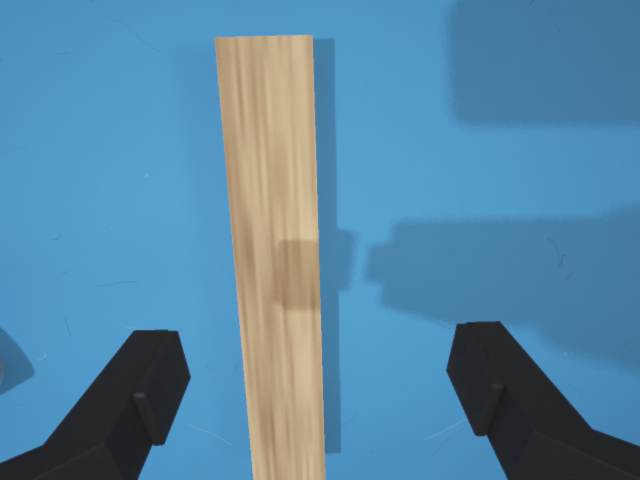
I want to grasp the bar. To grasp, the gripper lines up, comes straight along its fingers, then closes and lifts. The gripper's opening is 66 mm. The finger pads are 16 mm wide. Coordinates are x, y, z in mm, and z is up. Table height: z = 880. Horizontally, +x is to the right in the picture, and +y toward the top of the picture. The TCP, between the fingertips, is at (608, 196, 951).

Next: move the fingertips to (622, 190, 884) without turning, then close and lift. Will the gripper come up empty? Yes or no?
Yes

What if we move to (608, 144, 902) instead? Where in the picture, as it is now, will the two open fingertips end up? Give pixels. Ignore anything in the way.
(240, 398) and (393, 393)

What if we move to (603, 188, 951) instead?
(169, 382) and (429, 375)

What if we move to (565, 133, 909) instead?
(135, 433) and (294, 429)

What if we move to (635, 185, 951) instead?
(296, 389) and (551, 382)

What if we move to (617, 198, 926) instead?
(246, 303) and (448, 299)

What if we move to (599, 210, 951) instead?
(144, 302) and (420, 295)

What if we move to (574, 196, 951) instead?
(50, 355) and (318, 348)
